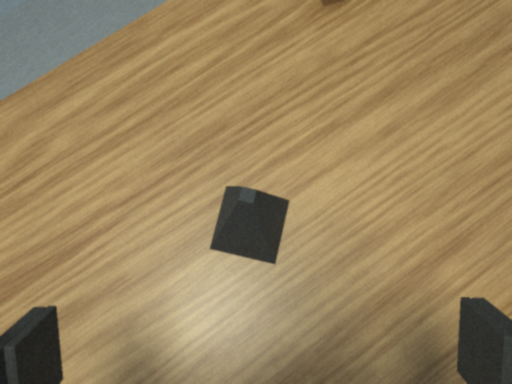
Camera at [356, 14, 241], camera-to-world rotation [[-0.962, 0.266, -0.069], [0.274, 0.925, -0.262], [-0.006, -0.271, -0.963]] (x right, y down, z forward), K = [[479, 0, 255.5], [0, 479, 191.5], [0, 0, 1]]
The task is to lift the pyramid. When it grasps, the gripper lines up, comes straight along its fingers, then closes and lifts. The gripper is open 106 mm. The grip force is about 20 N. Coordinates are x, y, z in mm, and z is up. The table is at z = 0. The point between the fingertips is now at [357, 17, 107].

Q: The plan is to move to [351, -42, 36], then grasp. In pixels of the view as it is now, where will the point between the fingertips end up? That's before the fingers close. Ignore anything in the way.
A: [235, 196]

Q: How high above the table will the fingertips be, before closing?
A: 36 mm

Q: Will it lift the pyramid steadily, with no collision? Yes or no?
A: Yes

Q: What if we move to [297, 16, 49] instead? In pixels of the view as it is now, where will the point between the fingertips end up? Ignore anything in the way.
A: [403, 288]

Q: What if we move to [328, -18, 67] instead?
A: [307, 217]
